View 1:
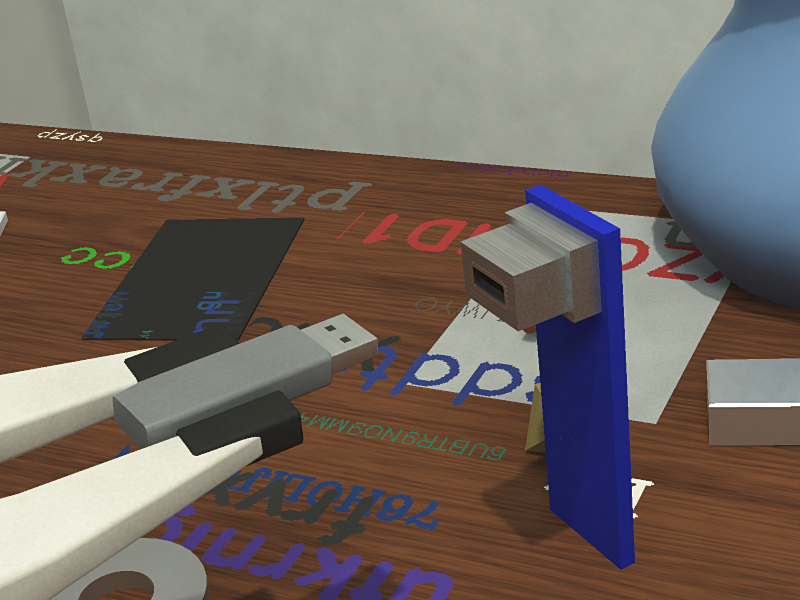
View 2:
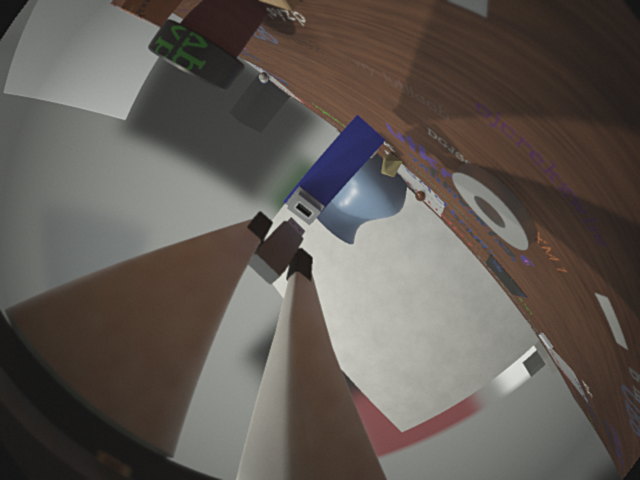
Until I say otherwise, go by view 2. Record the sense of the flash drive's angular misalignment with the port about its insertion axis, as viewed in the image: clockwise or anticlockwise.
clockwise
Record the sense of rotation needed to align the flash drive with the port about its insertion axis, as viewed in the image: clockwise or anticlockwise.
anticlockwise
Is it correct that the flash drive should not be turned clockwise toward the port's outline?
Yes
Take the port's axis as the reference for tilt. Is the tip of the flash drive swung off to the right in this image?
Yes.
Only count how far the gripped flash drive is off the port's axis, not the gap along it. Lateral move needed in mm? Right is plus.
2.1 mm
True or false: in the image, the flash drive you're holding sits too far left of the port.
True
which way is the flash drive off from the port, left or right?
left
